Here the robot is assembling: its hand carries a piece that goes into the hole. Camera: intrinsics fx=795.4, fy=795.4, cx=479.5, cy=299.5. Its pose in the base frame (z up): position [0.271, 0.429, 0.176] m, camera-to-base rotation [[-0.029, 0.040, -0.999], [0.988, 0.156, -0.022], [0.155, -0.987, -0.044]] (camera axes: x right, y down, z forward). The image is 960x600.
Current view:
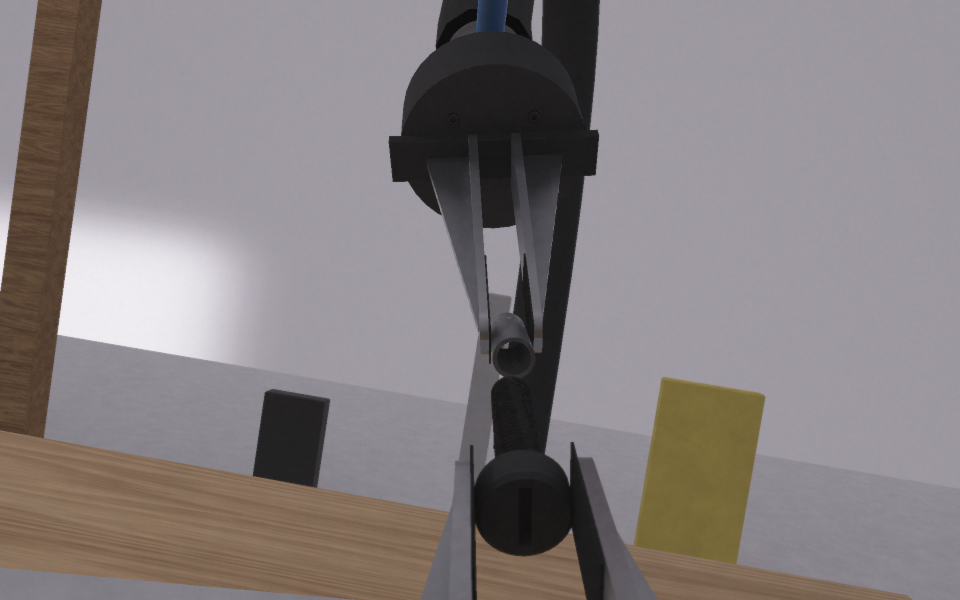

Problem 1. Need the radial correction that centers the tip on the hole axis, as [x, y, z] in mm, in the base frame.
[-0.4, 3.9, -1.1]
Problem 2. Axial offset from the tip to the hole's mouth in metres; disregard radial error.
Can't tell exactly from nearly end-on: probably 0.0240 to 0.0490 m. A look from the side would help.
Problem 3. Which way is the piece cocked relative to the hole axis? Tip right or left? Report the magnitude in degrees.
0°
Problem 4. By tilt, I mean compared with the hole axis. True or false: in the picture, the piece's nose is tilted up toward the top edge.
True
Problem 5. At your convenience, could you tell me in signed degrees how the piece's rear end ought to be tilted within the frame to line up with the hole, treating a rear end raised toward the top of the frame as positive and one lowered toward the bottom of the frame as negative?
+10°
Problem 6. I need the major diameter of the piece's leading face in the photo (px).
38 px
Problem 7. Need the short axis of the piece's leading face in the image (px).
34 px
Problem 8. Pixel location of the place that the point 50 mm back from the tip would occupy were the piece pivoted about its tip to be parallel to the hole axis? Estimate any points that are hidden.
x=525, y=467
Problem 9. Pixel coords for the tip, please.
x=510, y=392
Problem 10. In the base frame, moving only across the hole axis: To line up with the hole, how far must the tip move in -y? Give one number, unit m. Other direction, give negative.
-0.0039
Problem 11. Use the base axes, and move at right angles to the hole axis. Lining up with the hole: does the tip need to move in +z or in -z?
-z
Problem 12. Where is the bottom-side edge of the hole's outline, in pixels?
x=513, y=374
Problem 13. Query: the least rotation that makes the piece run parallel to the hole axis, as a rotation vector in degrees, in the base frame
[1, -10, -1]
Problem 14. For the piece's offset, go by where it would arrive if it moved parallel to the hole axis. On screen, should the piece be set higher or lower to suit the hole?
lower
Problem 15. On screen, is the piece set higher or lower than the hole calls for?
higher
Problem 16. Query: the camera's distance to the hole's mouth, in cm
24.3 cm
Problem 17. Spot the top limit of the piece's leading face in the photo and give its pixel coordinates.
x=510, y=375
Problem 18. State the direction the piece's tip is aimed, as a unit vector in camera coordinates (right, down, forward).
[-0.02, -0.34, 0.94]
